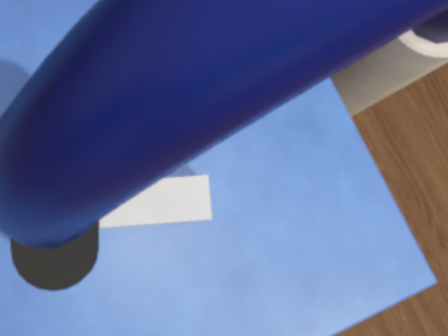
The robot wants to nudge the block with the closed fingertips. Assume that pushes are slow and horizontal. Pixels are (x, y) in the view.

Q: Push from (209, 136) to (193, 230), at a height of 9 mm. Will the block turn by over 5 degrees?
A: Yes.
